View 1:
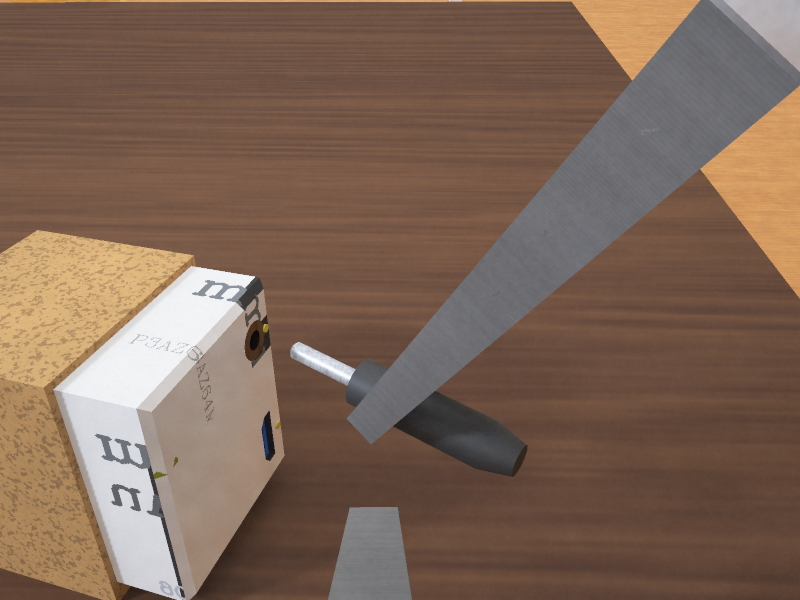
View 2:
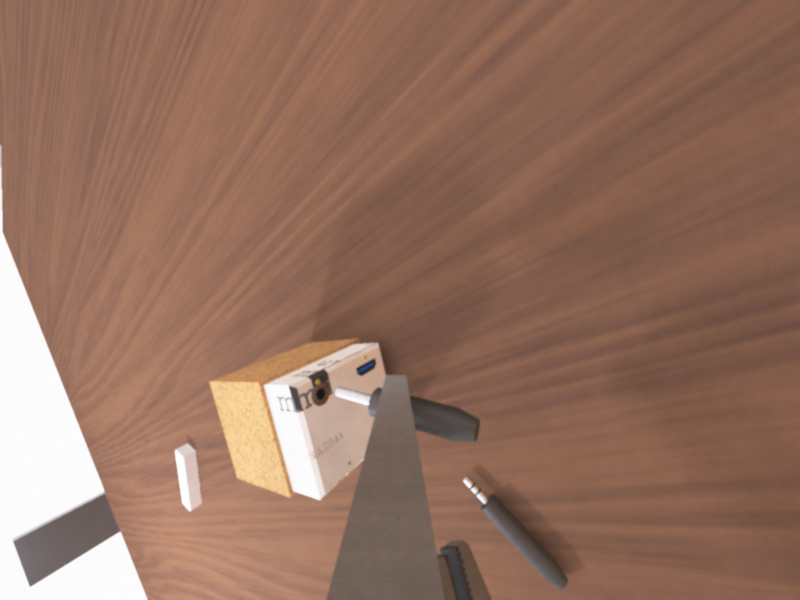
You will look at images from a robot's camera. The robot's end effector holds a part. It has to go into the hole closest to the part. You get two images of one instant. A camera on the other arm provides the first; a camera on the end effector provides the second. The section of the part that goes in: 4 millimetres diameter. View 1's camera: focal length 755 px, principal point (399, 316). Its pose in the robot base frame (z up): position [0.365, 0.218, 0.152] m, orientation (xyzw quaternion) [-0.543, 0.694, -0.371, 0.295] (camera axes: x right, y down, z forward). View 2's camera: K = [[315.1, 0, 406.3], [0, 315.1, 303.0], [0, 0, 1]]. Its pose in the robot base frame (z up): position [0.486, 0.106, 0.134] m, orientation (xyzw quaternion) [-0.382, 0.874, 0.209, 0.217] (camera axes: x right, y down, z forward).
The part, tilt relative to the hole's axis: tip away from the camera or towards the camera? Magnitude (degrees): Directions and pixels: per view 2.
Towards, 12°

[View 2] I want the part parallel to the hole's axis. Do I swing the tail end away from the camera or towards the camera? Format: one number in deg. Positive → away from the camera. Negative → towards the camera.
-12

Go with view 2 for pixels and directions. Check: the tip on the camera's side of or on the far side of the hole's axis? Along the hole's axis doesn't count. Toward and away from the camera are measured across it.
Far side

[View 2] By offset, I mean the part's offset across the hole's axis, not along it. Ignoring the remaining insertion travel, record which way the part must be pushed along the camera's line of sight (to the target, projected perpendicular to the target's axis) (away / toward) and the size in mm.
Toward, 0.6 mm

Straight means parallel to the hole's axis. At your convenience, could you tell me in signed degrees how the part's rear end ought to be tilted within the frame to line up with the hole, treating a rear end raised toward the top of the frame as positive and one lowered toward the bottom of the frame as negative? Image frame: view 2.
+11°

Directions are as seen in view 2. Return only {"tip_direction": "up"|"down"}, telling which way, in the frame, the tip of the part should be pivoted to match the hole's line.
{"tip_direction": "down"}
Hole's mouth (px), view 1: (254, 340)
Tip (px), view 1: (294, 349)
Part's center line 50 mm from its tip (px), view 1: (493, 447)
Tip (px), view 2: (337, 390)
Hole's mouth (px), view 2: (320, 394)
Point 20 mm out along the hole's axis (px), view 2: (355, 395)
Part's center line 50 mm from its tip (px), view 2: (459, 425)
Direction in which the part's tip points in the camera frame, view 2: [-0.89, -0.10, 0.44]
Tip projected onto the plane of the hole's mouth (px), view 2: (322, 390)
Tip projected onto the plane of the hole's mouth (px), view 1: (257, 342)

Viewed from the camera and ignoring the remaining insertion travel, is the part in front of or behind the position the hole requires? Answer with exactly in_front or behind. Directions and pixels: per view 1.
behind

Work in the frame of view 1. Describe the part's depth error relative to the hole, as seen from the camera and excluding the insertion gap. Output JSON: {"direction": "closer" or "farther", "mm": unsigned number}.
{"direction": "farther", "mm": 1.6}

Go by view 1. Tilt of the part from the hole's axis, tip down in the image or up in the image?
Up
